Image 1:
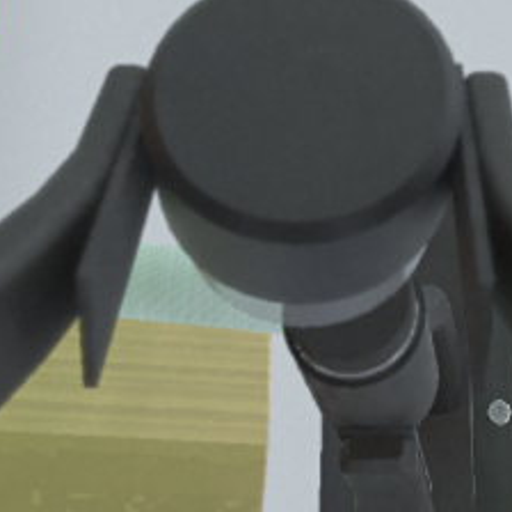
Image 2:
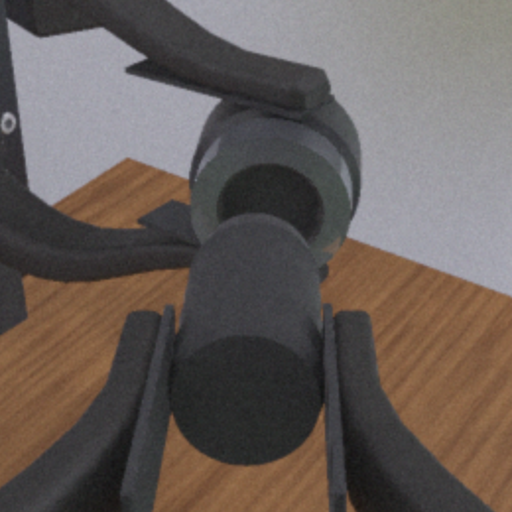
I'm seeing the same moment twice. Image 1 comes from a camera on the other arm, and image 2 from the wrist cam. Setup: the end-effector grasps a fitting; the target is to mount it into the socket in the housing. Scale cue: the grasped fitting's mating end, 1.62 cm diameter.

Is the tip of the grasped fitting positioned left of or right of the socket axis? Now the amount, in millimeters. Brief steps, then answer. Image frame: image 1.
Tip at [347, 296], socket at [307, 204]
Gap along the axis ≈ 24.3 mm
Pushed straight in, it lands at [348, 206]
Its miss has a component of 41.0 px right
Scale that way ≈ 9.41 px/mm
Offset = 41.0 / 9.41 = 4.4 mm
Answer: Right, 4.4 mm
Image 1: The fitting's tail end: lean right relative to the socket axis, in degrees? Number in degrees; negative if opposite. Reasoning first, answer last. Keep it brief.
Tip at [347, 296]
30 mm back along its center line: [371, 367]
If it were straight, that would be at [346, 380]
The difference has a component of 25.2 px right
At about 7.13 px/mm, that's 25.2 / 7.13 = 3.5 mm
Its tail end leans asin(3.5 / 30) = 7° that way, so its tip points left
Answer: 7
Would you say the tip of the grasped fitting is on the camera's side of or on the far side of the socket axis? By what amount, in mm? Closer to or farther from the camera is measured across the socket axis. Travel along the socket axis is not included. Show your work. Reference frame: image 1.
Image 1: tip at [347, 296], socket at [307, 204]
Image 2: tip at [255, 263], socket at [270, 212]
Let g be the gap along the axis, d the offset away from image 1's camera, and s the offset to the right in image 1
s ≈ 4.4 mm
In image 1 it looks 11.2 mm out along the axis: 0.44 g - 0.9 d + 0.03 s = 11.2
In image 2 it looks -0.8 mm across the axis (right is positive): 0.99 d - 0.11 s = -0.8
Solving: g = 24.5 mm, d = -0.3 mm
Answer: Camera's side, 0.3 mm
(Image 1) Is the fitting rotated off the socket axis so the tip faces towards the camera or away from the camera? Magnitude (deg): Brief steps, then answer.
Tip at [347, 296]
30 mm back along its center line: [371, 367]
If it were straight, that would be at [346, 380]
The difference has a component of 12.0 px away from the camera
At about 7.1 px/mm, that's 12.0 / 7.1 = 1.7 mm
Its tail end leans asin(1.7 / 30) = 3° that way, so its tip points towards the camera
Answer: Towards, 3°
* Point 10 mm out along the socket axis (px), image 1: [309, 244]
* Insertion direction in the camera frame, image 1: [0.04, -0.60, -0.80]
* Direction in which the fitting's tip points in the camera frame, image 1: [-0.08, -0.55, -0.83]
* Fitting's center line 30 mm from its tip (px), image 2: [248, 365]
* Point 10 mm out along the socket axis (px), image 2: [265, 241]
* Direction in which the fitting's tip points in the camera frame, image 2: [0.00, -0.36, 0.93]
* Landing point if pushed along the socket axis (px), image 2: [269, 188]
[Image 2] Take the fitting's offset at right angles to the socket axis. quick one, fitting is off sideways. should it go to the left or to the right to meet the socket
to the right
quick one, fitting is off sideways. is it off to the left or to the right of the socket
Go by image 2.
to the left
